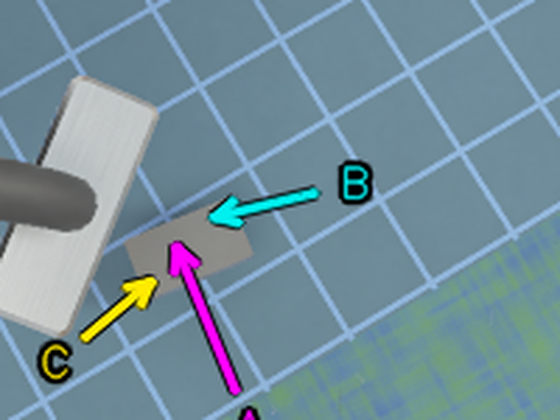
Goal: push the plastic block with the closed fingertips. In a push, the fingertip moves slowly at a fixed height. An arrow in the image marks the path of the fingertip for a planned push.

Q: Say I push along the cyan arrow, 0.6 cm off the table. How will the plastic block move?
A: It slides, and turns counterclockwise by about 15° (seen from above).
